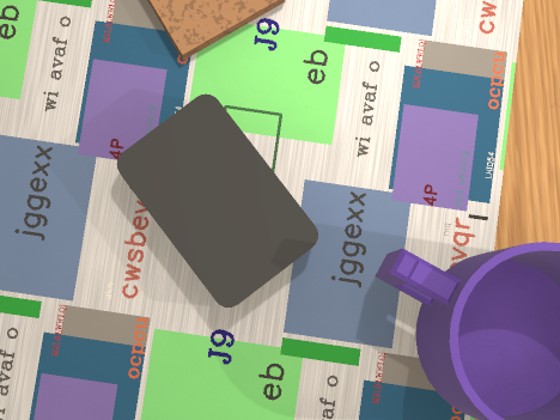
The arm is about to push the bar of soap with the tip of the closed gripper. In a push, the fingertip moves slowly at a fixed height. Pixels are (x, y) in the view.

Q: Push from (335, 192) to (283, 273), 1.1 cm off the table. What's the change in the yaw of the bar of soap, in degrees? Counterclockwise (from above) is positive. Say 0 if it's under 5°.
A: -31
